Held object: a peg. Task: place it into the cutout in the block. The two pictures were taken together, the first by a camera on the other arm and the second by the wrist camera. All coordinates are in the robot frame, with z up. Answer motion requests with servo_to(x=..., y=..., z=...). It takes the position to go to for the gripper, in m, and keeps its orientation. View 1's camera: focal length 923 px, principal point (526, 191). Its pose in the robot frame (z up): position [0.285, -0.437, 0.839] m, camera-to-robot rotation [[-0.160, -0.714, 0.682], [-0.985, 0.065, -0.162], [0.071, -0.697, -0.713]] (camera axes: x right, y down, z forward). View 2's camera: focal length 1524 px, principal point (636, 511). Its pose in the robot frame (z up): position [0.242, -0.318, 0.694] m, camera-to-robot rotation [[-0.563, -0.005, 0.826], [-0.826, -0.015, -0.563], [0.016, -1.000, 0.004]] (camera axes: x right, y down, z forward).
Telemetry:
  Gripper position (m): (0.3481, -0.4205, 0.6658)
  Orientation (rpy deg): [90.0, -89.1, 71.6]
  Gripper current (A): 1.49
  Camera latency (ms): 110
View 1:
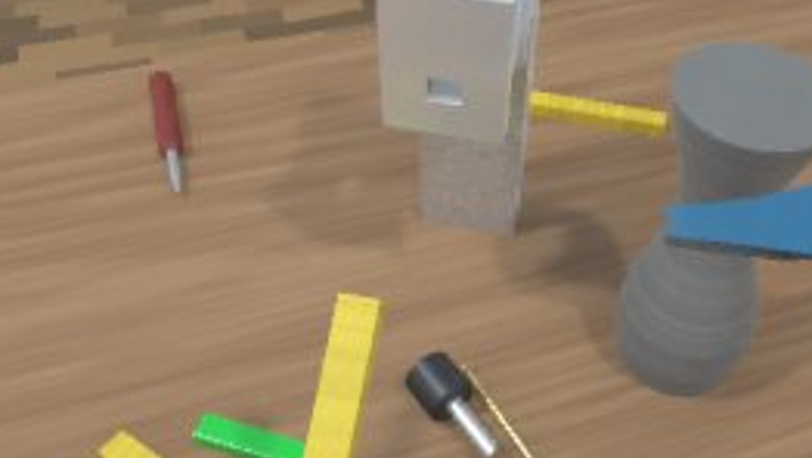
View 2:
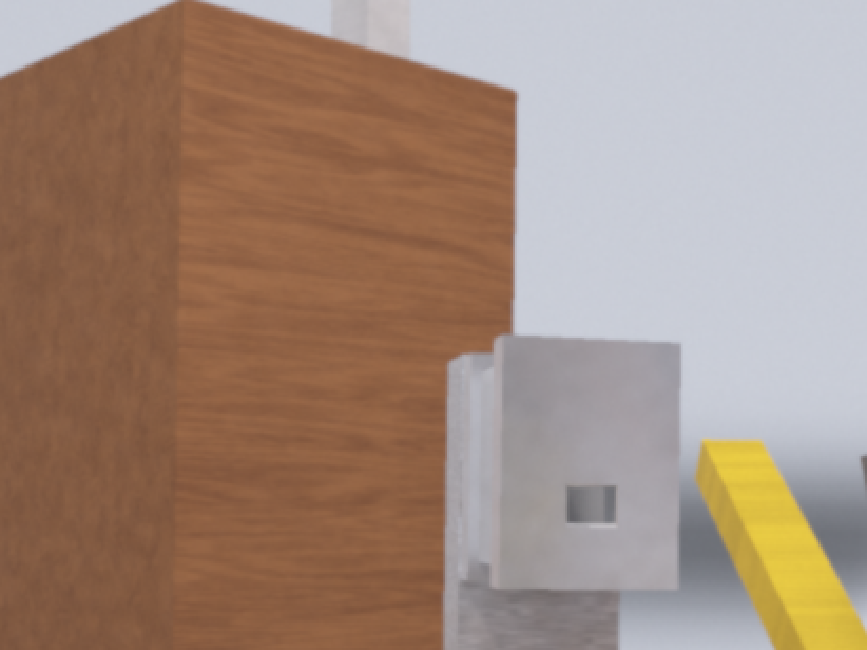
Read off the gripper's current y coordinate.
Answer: -0.4205 m
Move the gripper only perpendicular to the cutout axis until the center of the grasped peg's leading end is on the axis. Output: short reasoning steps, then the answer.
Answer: Now at (0.3481, -0.4205, 0.6658)
Move by (0.0000, 0.0001, -0.0055)
x: 0.3481 + 0.0000 = 0.3481
y: -0.4205 + 0.0001 = -0.4204
z: 0.6658 - 0.0055 = 0.6603
So: servo_to(x=0.3481, y=-0.4204, z=0.6603)
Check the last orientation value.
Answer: [90.0, -89.1, 71.6]
